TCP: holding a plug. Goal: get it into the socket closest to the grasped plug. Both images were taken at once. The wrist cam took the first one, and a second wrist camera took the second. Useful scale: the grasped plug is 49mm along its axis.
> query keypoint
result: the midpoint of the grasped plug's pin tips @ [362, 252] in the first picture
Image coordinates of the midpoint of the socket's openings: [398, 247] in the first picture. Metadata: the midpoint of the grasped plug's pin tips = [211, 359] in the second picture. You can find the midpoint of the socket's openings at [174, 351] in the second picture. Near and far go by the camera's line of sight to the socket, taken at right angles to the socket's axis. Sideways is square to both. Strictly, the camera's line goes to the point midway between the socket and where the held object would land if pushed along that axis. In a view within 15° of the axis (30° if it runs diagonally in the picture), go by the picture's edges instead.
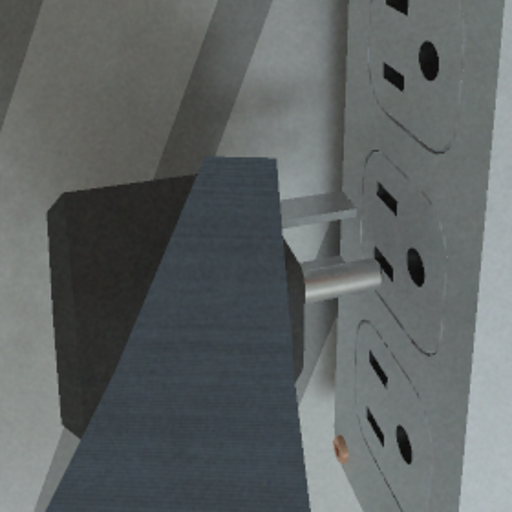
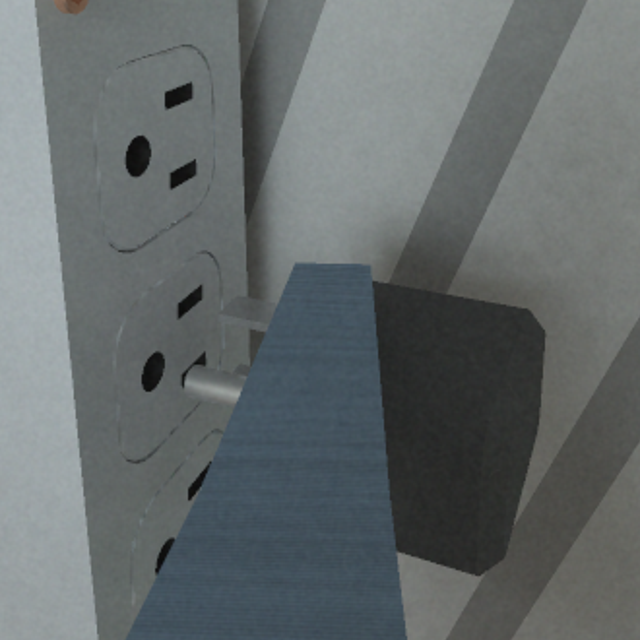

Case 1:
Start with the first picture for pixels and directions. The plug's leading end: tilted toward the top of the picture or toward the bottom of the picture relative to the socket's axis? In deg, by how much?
0°
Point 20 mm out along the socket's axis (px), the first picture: [285, 267]
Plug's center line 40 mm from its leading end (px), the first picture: [117, 296]
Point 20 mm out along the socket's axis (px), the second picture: [287, 378]
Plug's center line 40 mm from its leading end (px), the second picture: [459, 418]
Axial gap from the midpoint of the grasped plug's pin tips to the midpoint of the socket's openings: 6.5 mm
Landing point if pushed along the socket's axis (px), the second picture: [175, 351]
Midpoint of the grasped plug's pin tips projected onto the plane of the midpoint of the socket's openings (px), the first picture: [398, 246]

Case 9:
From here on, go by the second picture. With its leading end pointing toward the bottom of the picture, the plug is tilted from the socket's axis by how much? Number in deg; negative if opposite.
0
